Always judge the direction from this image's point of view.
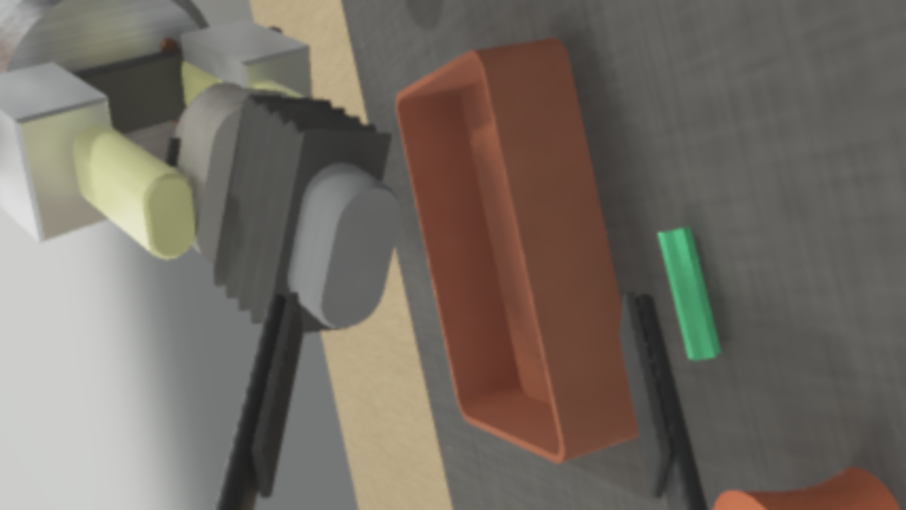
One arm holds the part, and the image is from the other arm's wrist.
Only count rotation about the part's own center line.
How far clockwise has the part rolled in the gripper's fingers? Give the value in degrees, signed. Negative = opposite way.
17
